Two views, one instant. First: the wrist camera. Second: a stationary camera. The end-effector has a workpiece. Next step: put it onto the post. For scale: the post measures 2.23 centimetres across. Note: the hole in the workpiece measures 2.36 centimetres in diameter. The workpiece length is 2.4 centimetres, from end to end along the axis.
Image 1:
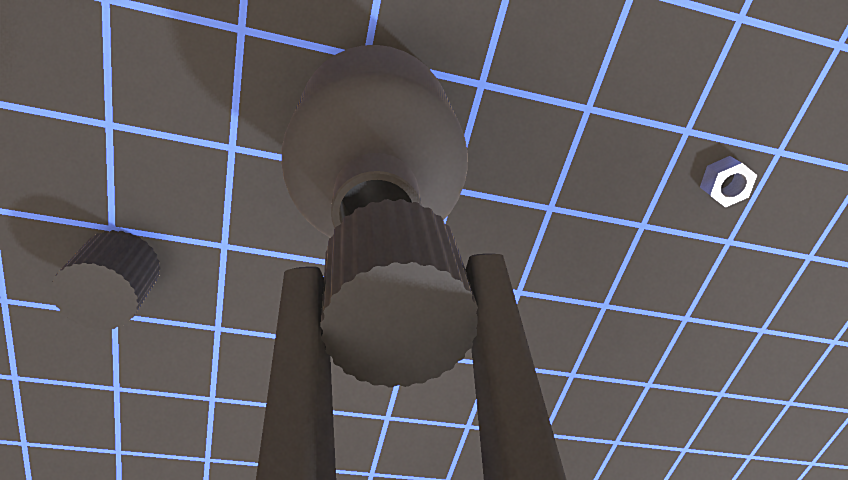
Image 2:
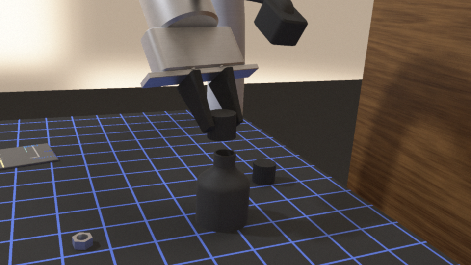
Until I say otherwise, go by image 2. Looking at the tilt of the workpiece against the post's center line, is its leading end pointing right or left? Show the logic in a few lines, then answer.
Leading end at [221, 136]
20 mm back along its center line: [221, 117]
If it were straight, that would be at [222, 117]
The difference has a component of 0.9 px left
At about 1.02 px/mm, that's 0.9 / 1.02 = 0.9 mm
Its back end leans asin(0.9 / 20) = 3° that way, so its leading end points right
Final answer: right
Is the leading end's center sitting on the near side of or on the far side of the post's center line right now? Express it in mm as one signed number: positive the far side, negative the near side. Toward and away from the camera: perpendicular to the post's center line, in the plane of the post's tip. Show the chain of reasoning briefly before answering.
Image 2: leading end at [221, 136], post at [225, 152]
Image 1: leading end at [392, 258], post at [376, 214]
Let g be the gap along the axis, d the offset away from image 2's camera, and s the offset to the right in image 2
s ≈ -4.2 mm
In image 2 it looks 15.5 mm out along the axis: 0.94 g + 0.35 d = 15.5
In image 1 it looks 9.7 mm out along the axis: 0.44 g + 0.74 d - 0.51 s = 9.7
Solving: g = 16.3 mm, d = 0.5 mm
Final answer: 0.5
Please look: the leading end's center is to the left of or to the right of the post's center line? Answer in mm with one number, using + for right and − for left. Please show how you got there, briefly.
Leading end at [221, 136], post at [225, 152]
Gap along the axis ≈ 16.4 mm
Pushed straight on, it lands at [220, 152]
Its miss has a component of 4.2 px left
Scale that way ≈ 1.0 px/mm
Offset = 4.2 / 1.0 = 4.2 mm
Final answer: -4.2
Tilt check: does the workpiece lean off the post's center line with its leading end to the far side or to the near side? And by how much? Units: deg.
0°
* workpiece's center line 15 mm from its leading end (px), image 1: [397, 298]
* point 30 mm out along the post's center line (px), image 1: [378, 281]
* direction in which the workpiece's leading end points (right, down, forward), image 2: [-0.01, 0.95, 0.31]
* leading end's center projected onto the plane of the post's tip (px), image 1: [390, 224]
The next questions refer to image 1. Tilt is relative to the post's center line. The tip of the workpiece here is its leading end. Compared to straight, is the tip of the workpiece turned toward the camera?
Yes
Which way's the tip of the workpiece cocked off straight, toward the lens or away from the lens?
Toward
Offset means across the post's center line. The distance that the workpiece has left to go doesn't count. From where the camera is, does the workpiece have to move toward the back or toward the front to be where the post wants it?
front
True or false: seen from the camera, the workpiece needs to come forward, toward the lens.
True
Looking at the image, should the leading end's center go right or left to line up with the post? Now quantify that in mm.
left, 3.1 mm
